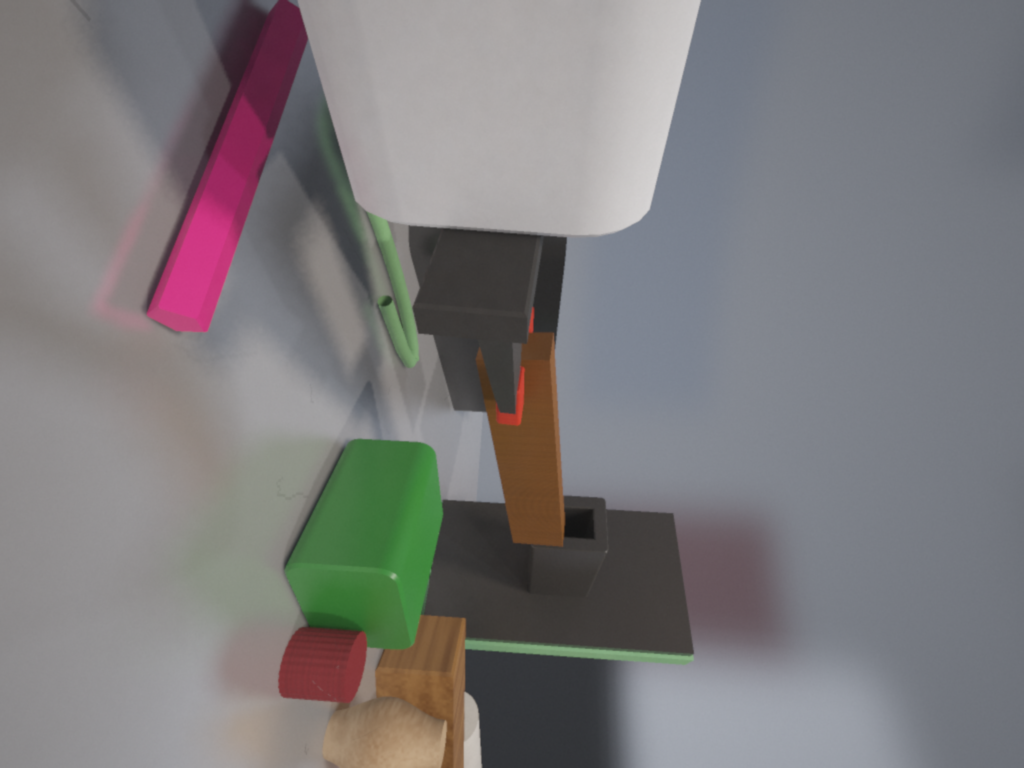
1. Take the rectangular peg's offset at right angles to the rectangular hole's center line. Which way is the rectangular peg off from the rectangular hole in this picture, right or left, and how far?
Left, 12.6 mm
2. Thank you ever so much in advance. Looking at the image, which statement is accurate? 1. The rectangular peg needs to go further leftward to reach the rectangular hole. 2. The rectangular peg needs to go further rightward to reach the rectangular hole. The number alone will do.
2
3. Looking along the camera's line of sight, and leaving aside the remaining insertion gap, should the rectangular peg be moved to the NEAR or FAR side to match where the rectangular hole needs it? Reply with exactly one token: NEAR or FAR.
FAR
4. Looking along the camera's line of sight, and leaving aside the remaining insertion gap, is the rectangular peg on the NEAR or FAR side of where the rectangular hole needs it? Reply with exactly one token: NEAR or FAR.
NEAR
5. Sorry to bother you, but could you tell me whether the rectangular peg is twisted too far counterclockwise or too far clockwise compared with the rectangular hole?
Clockwise
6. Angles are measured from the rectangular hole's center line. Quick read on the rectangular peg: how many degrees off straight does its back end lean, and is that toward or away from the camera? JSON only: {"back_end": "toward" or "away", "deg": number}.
{"back_end": "away", "deg": 8}
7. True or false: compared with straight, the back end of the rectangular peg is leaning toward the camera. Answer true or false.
false
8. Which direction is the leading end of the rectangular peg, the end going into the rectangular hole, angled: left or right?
right
